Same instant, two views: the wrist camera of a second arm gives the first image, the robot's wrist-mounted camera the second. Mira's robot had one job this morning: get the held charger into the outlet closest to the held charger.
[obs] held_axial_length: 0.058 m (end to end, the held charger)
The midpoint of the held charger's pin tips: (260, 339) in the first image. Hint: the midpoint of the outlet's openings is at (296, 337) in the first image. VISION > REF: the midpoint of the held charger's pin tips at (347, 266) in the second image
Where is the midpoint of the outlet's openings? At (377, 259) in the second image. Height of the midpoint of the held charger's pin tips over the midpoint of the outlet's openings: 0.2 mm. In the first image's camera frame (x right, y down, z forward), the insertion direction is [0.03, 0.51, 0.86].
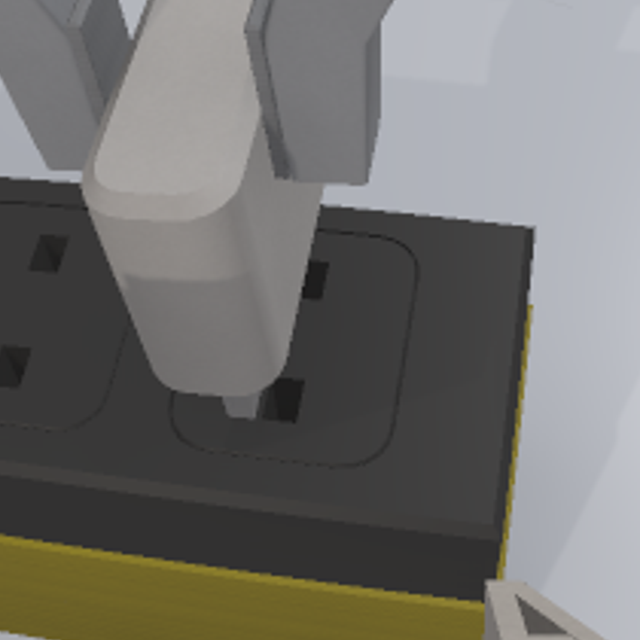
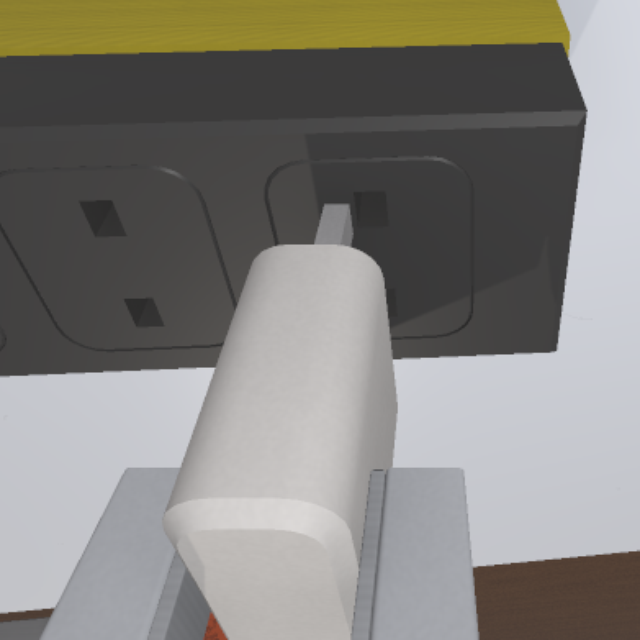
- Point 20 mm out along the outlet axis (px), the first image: (286, 259)
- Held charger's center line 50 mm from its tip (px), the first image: (200, 113)
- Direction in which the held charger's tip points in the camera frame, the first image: [0.08, 0.51, 0.85]
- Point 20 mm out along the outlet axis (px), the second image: (371, 346)
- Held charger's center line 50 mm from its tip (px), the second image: (292, 544)
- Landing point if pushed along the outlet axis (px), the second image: (347, 265)
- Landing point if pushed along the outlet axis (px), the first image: (260, 340)
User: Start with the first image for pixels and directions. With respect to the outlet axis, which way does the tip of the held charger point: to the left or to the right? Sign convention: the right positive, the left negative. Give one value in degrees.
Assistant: 3
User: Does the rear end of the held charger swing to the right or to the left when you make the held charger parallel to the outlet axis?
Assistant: Right
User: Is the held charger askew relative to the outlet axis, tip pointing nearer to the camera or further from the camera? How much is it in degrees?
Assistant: Nearer, 1 degree
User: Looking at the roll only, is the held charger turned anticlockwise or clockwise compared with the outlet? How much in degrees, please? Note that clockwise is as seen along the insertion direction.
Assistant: 0 degrees
